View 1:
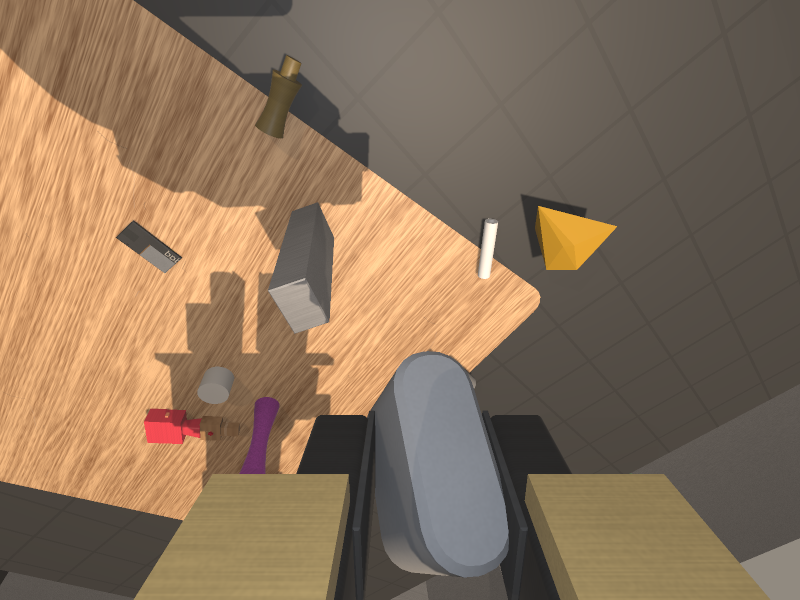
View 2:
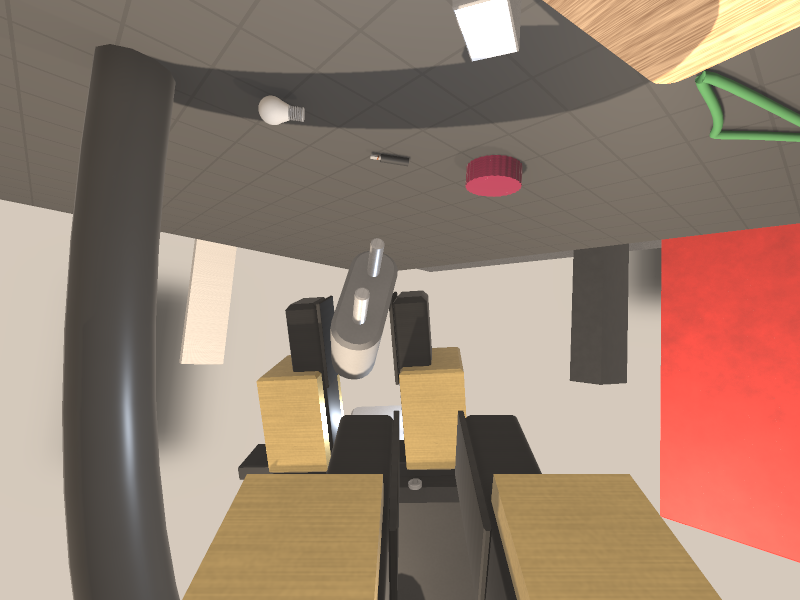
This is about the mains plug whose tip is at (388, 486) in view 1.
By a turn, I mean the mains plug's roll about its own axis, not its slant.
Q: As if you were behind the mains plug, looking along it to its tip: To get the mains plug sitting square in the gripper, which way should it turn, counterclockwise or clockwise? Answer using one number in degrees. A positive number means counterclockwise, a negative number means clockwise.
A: -12.1

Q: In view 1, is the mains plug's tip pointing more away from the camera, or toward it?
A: Away

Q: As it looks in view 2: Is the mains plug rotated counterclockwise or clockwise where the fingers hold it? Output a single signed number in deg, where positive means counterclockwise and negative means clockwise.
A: -12.1

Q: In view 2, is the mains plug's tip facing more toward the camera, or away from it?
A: Toward
